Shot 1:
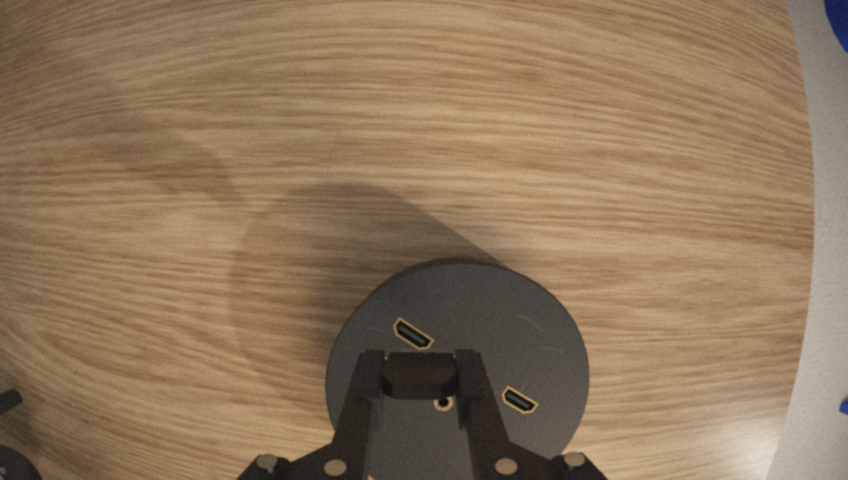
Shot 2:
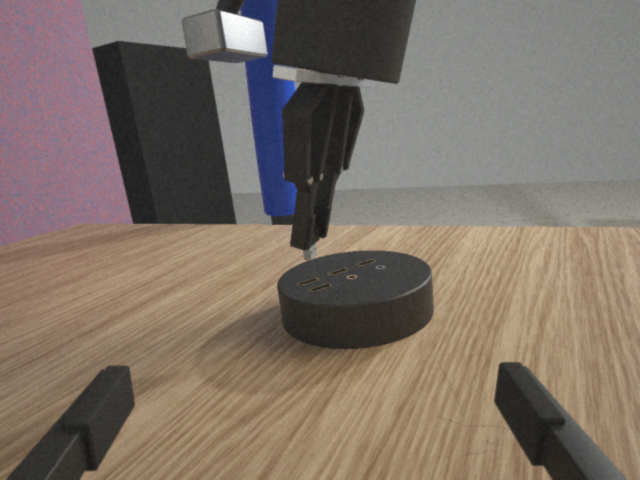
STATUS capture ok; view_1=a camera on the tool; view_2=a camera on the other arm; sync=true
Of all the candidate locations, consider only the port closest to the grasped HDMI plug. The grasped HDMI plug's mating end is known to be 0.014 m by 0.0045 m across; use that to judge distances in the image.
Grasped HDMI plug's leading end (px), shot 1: x=422, y=355
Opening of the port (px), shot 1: x=412, y=335
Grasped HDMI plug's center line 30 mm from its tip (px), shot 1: x=417, y=386
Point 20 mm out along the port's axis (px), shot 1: x=410, y=350
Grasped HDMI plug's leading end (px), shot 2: x=311, y=256
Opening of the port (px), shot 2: x=308, y=281
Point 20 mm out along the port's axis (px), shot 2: x=304, y=254
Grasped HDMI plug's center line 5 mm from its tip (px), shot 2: x=310, y=249
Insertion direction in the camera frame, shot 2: [0.12, 0.96, 0.26]
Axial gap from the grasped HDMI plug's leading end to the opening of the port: 17.6 mm
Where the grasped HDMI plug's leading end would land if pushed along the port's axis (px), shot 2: x=314, y=279
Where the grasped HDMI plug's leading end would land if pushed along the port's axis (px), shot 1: x=422, y=342

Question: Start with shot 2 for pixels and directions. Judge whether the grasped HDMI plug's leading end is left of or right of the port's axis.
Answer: Right

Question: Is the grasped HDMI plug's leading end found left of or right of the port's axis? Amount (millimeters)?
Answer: Right, 4.2 mm

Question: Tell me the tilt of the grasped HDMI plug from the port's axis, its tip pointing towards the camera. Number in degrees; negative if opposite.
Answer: -2

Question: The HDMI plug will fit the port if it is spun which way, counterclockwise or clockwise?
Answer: clockwise

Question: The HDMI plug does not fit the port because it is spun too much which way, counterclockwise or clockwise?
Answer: counterclockwise

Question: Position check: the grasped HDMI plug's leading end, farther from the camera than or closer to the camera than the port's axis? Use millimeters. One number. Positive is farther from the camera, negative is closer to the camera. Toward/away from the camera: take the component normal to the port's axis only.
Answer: 2.4

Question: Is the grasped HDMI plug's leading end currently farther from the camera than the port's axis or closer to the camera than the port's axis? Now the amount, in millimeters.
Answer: Farther, 2.4 mm
